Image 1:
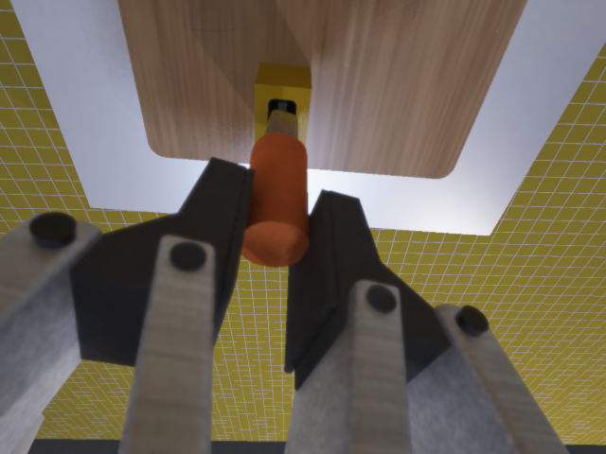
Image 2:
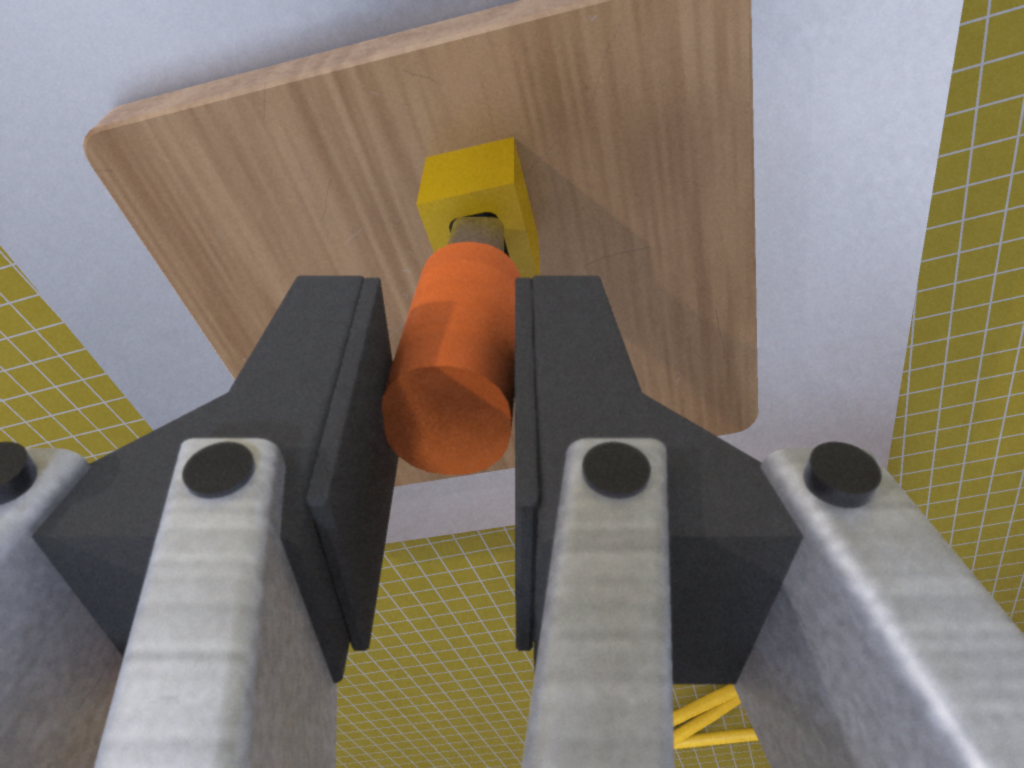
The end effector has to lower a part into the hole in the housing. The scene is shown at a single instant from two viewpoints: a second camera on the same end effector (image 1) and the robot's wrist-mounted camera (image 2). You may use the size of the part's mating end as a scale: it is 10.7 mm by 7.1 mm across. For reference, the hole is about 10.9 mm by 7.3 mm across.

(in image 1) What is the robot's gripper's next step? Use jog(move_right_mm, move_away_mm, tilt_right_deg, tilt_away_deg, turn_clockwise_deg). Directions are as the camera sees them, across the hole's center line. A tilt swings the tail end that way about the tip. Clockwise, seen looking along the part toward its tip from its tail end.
jog(0.1, -1.2, -1, -6, -13)
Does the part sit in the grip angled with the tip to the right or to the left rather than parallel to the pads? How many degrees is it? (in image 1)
left, 3 degrees
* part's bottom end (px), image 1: (280, 129)
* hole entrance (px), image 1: (281, 119)
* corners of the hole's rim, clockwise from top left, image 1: (268, 98), (297, 100), (294, 139), (267, 137)
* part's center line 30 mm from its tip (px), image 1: (275, 215)
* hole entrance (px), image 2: (481, 247)
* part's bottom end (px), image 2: (479, 252)
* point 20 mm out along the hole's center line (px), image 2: (475, 333)
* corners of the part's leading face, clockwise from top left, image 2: (452, 215), (504, 216), (504, 286), (455, 284)
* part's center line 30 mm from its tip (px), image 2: (455, 376)
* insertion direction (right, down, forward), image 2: [0.00, -0.67, 0.74]
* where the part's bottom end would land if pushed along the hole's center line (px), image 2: (479, 240)
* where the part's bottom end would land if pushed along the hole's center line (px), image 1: (280, 123)
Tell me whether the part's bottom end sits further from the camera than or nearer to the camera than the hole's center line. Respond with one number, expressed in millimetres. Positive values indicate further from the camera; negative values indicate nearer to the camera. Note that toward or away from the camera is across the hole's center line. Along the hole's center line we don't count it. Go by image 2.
-1.2
